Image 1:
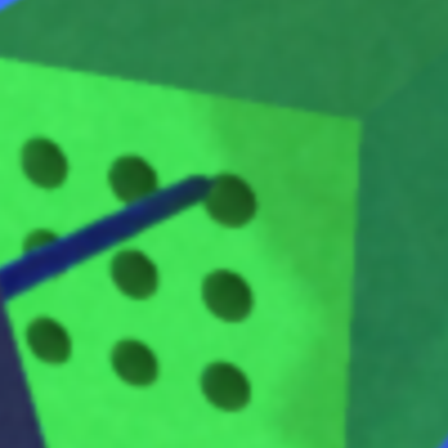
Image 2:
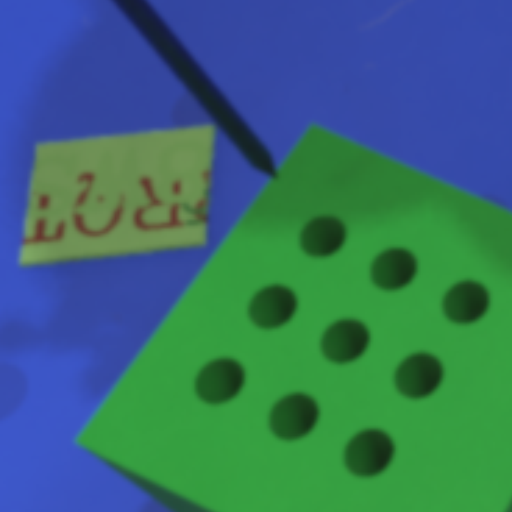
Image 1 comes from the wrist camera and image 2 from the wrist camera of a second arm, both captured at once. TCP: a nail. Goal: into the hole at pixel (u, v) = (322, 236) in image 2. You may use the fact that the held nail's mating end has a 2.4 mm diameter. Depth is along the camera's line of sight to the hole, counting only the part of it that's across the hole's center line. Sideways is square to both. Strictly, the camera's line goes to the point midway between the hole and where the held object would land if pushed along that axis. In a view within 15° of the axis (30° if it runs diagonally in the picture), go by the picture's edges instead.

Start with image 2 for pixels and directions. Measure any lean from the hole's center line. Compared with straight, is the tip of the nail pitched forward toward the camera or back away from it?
The tip is pitched forward toward the camera.
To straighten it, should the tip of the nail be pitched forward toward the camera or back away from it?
The tip should be pitched back away from the camera.
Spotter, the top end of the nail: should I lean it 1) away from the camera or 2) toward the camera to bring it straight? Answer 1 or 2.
2
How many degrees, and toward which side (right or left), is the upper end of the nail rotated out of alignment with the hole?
3° to the left
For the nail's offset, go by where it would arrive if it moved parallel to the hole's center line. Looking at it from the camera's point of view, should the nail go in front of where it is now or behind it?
front
